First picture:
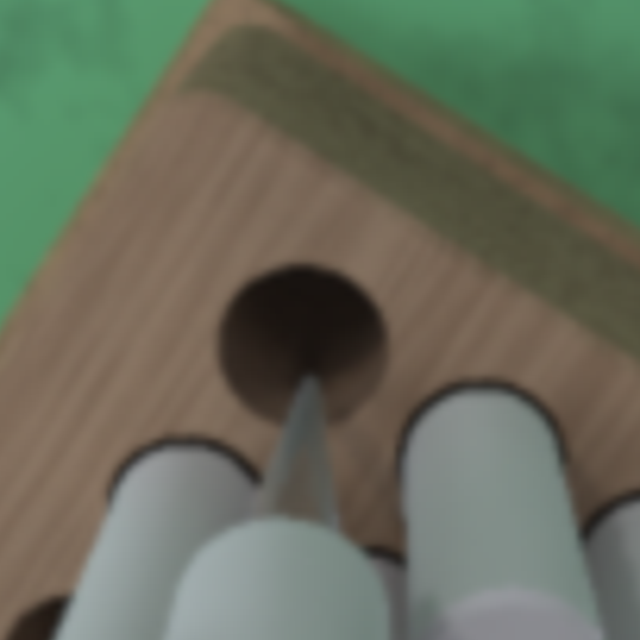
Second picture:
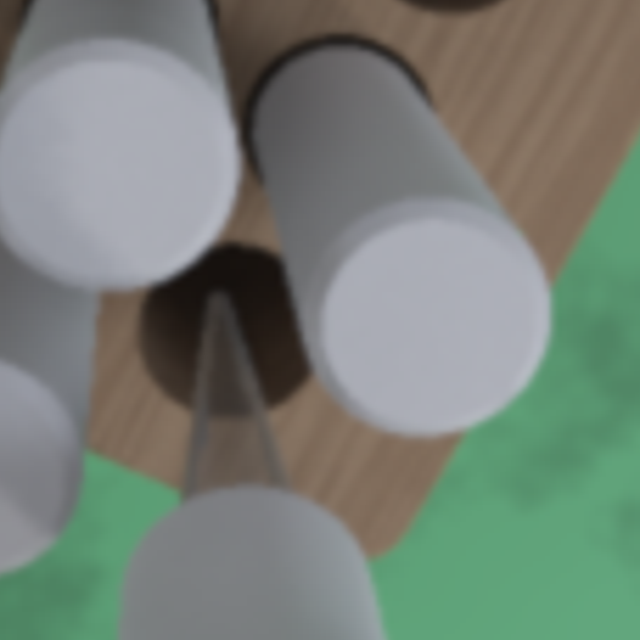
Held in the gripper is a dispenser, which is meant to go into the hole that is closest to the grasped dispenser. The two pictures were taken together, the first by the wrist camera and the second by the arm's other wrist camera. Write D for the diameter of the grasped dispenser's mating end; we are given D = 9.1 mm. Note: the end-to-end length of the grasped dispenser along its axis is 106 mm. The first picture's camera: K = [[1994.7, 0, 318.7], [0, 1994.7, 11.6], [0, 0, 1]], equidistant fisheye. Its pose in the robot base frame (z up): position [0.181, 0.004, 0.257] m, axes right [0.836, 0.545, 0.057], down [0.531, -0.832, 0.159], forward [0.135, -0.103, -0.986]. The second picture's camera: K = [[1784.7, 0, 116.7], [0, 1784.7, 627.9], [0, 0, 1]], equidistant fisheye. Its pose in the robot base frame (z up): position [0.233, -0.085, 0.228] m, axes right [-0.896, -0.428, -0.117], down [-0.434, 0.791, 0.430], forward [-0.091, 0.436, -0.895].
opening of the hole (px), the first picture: (302, 347)
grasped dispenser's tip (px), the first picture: (310, 386)
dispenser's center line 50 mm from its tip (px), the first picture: (285, 588)
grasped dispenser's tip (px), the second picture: (218, 303)
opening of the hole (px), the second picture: (230, 332)
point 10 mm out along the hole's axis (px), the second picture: (236, 372)
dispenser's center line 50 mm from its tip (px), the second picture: (242, 560)
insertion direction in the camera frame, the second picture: [0.01, -0.48, 0.88]
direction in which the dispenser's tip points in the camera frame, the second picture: [0.02, -0.47, 0.88]
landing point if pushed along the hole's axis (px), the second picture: (217, 297)
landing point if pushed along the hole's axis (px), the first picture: (311, 381)
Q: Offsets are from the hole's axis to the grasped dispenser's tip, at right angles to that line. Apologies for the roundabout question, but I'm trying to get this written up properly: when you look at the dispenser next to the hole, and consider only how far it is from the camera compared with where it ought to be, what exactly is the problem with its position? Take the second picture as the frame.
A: It's too close to the camera
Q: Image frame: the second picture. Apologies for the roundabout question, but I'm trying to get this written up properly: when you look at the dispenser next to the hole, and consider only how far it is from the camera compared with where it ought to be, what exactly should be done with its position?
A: Move it farther from the camera
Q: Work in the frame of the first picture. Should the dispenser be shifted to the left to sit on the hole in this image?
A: Yes
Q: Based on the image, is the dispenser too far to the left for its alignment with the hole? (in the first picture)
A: No
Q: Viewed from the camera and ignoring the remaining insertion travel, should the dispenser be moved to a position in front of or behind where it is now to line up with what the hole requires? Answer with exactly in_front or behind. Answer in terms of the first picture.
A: in_front
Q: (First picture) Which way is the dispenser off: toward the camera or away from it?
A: Away from the camera, 3.2 mm.
